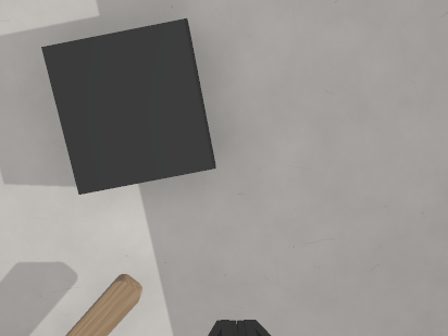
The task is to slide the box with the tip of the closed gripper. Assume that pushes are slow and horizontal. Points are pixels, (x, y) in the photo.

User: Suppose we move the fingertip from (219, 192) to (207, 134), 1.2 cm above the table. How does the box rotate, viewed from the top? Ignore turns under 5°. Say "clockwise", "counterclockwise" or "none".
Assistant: counterclockwise
